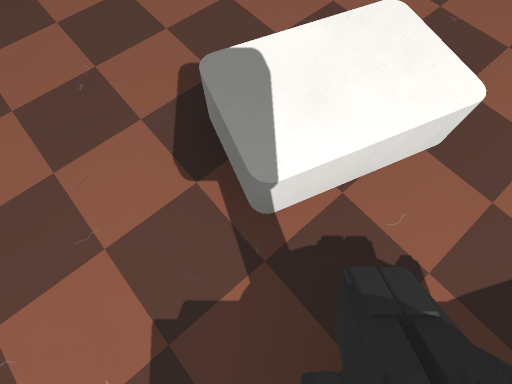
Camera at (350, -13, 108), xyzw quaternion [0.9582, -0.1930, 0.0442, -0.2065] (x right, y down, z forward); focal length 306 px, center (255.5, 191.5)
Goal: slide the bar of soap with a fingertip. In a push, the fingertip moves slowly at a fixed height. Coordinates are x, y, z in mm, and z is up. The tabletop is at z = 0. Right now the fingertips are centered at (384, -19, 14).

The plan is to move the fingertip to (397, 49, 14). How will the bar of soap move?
It slides, and turns clockwise by about 25° (seen from above).
